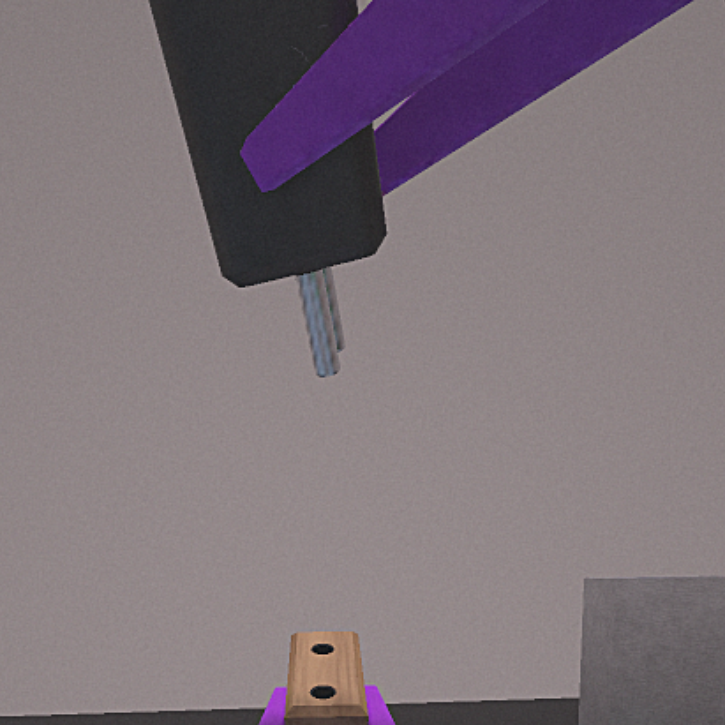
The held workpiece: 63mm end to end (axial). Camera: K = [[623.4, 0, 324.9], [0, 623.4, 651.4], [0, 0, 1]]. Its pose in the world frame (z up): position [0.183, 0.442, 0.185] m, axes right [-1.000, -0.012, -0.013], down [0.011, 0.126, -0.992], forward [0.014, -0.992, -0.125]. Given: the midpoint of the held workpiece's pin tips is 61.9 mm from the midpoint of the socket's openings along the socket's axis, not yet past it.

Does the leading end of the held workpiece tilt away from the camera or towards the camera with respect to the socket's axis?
Away
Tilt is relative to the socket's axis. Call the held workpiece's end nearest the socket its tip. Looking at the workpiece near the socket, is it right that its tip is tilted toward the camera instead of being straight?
No
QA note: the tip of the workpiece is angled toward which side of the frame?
Right
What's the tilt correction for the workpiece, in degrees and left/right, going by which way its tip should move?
11° left
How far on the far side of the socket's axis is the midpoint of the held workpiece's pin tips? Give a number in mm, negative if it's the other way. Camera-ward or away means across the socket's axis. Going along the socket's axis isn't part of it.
+4
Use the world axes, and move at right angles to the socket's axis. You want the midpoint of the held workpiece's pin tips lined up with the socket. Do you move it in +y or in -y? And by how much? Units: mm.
4 mm +y
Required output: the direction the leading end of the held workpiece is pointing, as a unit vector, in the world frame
[-0.19, -0.46, -0.86]
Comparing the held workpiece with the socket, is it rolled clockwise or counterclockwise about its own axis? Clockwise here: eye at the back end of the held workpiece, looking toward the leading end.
Clockwise
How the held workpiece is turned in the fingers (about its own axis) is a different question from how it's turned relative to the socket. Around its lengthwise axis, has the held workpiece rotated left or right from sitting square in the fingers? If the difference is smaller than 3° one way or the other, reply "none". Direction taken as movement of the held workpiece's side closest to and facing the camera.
none
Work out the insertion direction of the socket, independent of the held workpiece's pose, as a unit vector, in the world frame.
[0.00, -0.36, -0.93]
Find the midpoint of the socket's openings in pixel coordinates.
(322, 669)
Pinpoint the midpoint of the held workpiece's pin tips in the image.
(332, 362)
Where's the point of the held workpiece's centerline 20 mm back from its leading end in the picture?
(307, 232)
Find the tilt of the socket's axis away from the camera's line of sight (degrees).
60
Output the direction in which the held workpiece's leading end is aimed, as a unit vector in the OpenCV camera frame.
[0.21, 0.80, 0.57]
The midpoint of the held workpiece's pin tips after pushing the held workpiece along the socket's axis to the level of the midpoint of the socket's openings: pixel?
(335, 659)
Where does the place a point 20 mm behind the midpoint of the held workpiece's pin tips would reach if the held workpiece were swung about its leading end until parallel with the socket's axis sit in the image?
(330, 229)
